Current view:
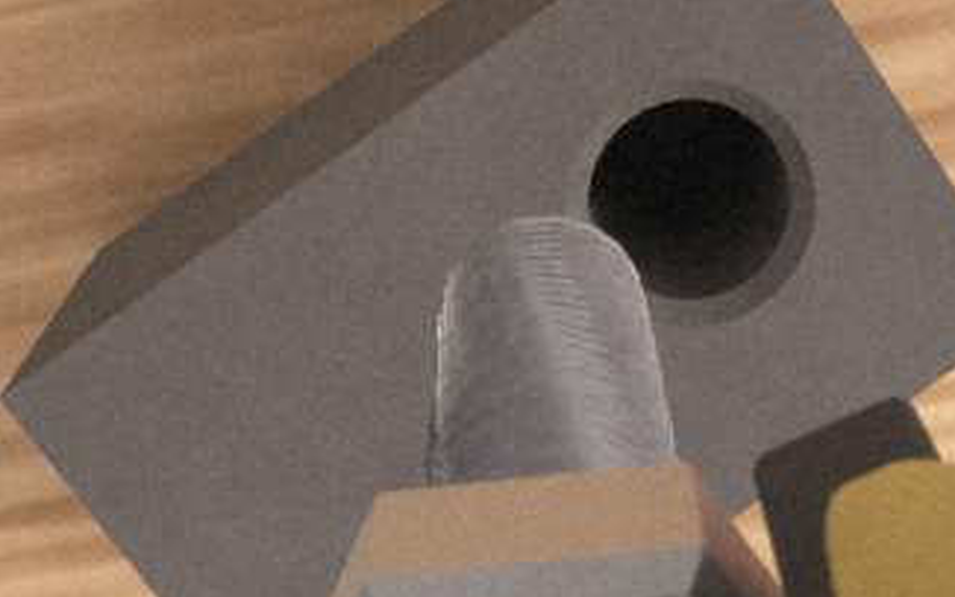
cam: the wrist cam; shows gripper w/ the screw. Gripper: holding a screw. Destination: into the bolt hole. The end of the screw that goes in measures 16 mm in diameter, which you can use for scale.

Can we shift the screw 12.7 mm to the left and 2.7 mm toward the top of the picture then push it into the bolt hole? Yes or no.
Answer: No. That move goes the wrong way. Move the screw 12.7 mm to the right and 2.7 mm toward the top of the picture. Then guide it straight in.
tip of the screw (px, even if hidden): x=545, y=313
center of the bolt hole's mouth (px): x=690, y=204
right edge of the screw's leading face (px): x=639, y=313
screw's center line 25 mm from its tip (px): x=548, y=397
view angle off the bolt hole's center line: 11.4 deg
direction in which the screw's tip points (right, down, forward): [-0.03, -0.32, 0.95]
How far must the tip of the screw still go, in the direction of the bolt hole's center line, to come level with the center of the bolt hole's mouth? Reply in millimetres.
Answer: Can't tell exactly when looking along the axis: about 12 to 38 mm. A side view would settle it.
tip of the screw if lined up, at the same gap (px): x=712, y=277
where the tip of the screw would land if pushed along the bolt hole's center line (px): x=542, y=237
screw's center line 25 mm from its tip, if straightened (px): x=548, y=397
